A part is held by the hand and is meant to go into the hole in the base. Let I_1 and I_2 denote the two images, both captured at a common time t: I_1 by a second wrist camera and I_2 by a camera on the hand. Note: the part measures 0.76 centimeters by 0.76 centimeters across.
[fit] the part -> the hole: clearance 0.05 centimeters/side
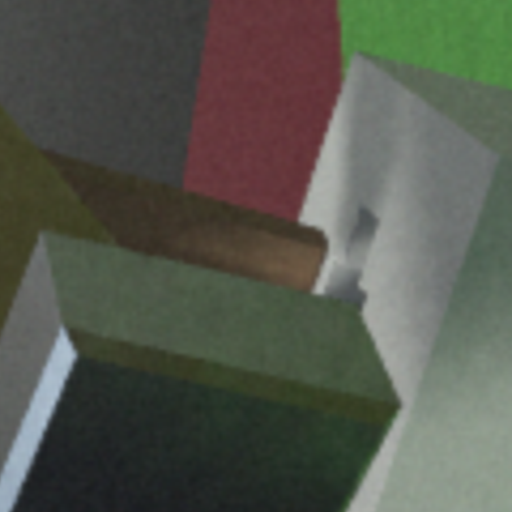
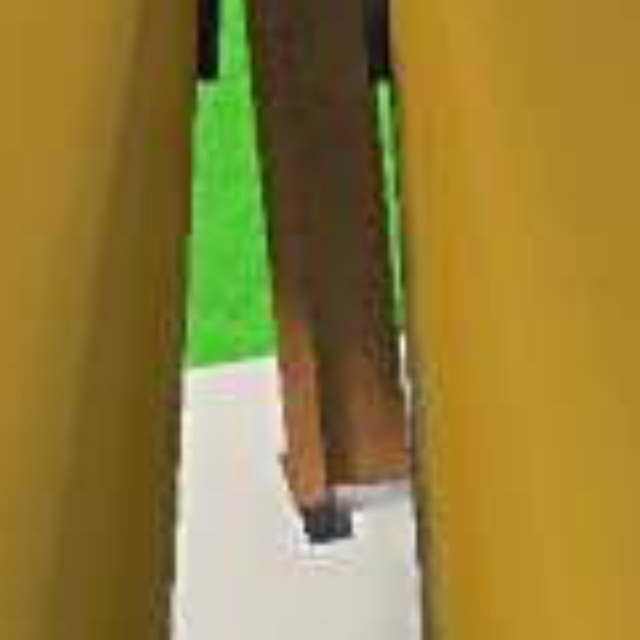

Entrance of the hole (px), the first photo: (353, 263)
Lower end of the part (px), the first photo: (314, 281)
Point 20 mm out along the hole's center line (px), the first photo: (108, 203)
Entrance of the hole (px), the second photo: (358, 485)
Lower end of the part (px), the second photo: (351, 477)
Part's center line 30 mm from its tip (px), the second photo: (310, 32)
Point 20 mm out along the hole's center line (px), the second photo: (356, 234)
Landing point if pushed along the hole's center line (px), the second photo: (352, 521)
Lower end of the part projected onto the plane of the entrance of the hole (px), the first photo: (360, 292)
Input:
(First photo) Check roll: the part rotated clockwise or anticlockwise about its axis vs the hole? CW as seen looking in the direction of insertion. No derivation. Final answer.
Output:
Clockwise
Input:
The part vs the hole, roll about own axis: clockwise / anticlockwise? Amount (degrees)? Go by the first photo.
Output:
Clockwise, 14.8°
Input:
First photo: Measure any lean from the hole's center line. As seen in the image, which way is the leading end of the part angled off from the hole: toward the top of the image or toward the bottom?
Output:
bottom
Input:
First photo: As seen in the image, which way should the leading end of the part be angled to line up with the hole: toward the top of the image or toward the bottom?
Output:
top
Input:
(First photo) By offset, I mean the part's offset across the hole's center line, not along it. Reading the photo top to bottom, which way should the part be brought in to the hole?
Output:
Toward the top
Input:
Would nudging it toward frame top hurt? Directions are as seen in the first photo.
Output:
No
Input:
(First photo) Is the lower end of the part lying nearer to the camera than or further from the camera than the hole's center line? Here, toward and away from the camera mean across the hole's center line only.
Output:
Nearer
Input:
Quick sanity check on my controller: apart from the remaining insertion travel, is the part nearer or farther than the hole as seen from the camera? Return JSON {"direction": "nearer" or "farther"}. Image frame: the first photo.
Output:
{"direction": "nearer"}
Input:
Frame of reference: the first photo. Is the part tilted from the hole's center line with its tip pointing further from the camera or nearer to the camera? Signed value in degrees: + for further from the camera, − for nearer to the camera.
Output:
-12.7
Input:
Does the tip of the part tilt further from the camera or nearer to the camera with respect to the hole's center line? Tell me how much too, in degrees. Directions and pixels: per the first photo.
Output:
Nearer, 12.7°
